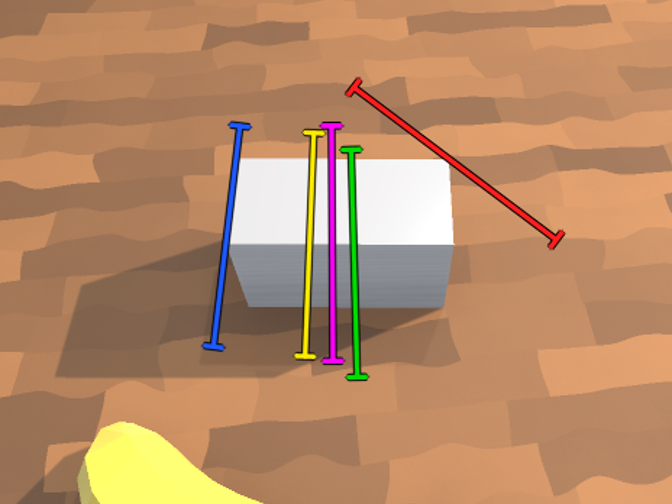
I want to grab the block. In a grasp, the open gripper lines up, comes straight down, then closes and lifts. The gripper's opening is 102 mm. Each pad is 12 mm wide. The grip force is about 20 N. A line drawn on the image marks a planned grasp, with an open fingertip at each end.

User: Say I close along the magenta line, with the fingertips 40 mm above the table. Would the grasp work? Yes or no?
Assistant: Yes
